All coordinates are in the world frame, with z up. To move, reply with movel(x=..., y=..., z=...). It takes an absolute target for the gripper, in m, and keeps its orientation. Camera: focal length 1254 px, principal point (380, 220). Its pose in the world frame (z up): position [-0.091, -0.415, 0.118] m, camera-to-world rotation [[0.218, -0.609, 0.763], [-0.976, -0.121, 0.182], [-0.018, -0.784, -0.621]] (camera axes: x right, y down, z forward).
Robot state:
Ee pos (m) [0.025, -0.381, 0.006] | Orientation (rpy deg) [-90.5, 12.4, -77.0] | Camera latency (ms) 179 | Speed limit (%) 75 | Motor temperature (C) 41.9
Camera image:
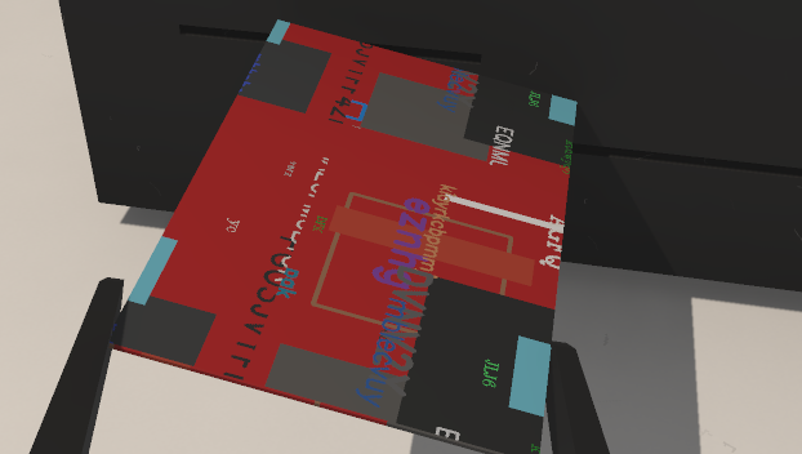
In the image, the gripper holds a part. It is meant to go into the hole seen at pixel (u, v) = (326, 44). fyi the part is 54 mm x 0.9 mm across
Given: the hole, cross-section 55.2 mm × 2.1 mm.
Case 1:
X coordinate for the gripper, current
0.025
